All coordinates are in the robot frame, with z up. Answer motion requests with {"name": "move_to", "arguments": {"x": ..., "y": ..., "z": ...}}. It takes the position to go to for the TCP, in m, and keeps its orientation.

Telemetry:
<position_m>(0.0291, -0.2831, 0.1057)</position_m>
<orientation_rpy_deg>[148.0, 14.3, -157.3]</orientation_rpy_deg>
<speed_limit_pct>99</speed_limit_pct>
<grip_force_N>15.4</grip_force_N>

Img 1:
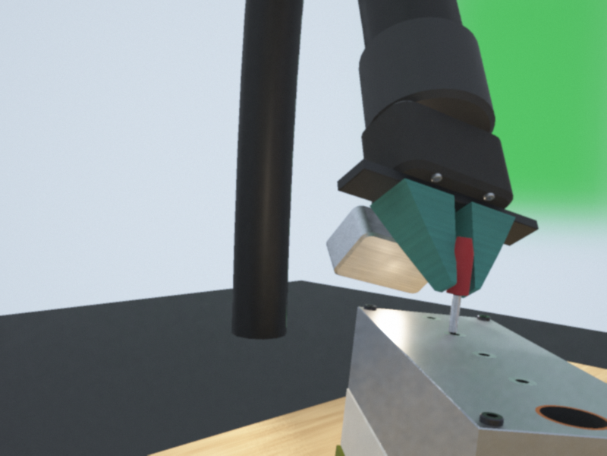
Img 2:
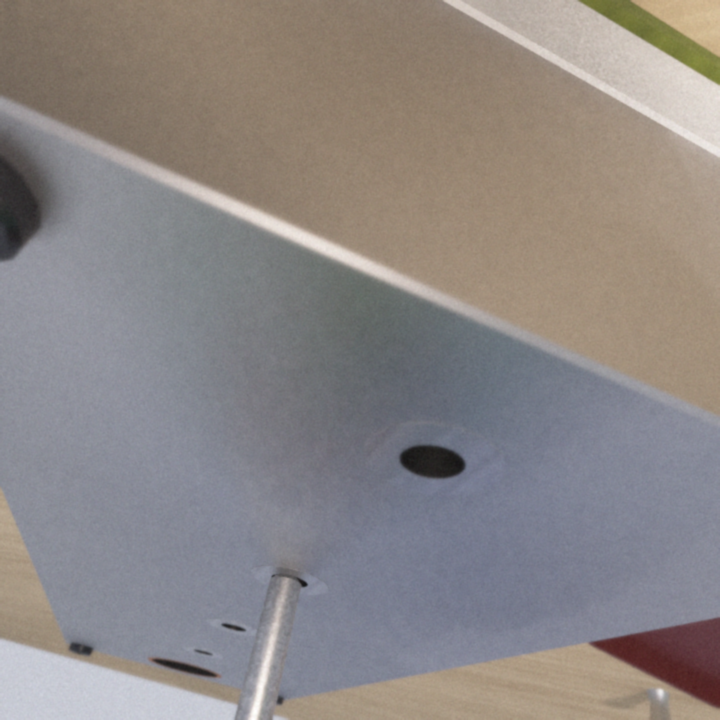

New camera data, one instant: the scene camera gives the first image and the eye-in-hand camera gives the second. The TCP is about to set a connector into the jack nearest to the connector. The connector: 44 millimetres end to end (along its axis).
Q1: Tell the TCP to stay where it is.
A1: {"name": "move_to", "arguments": {"x": 0.0291, "y": -0.2831, "z": 0.1057}}
